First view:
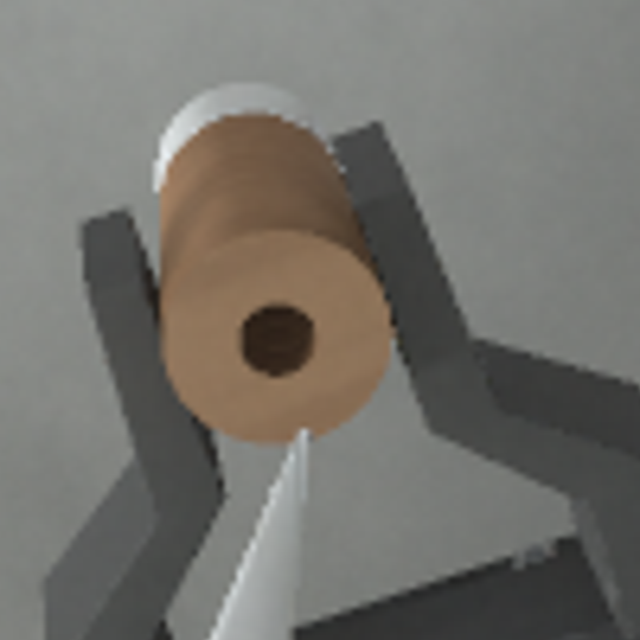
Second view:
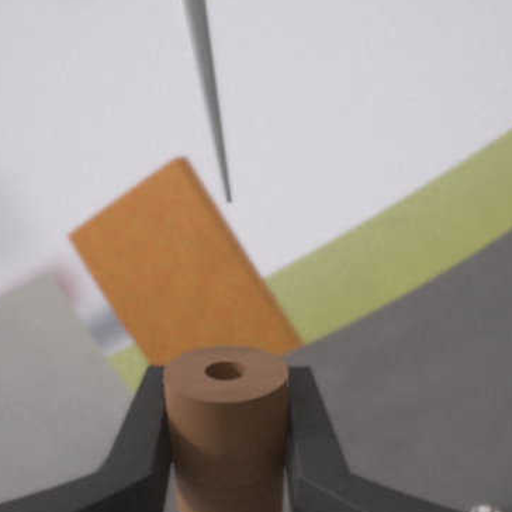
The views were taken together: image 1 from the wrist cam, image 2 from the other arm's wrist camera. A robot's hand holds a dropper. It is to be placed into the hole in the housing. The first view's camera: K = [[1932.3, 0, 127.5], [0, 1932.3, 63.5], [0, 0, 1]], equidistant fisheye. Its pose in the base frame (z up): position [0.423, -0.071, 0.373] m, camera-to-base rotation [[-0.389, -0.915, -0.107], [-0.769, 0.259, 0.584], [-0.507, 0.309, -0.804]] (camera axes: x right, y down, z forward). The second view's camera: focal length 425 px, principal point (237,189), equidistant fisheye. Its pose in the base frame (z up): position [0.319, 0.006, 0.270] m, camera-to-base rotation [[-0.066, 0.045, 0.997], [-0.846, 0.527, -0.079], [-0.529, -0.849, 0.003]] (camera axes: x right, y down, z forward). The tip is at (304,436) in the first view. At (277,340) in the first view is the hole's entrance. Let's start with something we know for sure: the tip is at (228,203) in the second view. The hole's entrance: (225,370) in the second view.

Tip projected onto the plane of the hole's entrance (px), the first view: (280,309)
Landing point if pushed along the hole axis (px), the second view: (232,363)
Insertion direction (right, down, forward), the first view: [0.01, -0.22, 0.97]
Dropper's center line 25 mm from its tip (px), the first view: (260,607)
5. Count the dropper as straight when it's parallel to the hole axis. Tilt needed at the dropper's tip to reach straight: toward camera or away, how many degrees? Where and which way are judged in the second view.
Away, 4°
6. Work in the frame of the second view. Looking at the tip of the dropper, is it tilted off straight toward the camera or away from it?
Toward
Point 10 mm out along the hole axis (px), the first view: (286,386)
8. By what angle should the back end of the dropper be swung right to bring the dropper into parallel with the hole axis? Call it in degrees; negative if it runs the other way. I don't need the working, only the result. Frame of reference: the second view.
+10
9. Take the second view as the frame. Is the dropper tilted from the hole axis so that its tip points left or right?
Right
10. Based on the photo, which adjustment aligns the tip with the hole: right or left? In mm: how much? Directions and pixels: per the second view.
Left, 1 mm
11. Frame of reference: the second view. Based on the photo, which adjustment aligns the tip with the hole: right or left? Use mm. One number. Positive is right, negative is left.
-1
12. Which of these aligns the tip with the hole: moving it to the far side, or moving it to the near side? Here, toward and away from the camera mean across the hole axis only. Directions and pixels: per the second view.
Near side
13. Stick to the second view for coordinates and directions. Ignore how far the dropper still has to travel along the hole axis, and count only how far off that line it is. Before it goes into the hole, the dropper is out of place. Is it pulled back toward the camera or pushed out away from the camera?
Pushed out
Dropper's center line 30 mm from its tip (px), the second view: (193,12)
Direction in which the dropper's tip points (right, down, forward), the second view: [0.19, 0.98, -0.01]
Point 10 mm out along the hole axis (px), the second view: (223,310)
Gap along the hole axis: 25 mm
